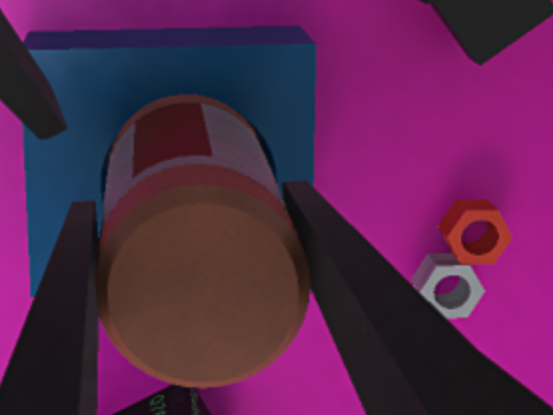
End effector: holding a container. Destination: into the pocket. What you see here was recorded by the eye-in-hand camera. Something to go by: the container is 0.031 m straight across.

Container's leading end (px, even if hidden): (186, 166)
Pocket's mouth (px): (188, 183)
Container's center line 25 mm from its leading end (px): (191, 210)
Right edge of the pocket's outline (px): (275, 167)
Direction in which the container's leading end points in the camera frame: [0.02, -0.17, 0.99]
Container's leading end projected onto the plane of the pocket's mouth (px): (184, 160)
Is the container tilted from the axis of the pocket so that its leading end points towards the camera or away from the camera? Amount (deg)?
2° away
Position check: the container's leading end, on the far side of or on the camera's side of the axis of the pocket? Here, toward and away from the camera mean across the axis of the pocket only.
Camera's side
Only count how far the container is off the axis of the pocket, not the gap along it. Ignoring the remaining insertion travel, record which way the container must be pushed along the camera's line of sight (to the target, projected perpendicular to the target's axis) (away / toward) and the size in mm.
Away, 5.2 mm
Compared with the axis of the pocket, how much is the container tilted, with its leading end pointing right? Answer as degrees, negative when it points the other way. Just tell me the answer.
1
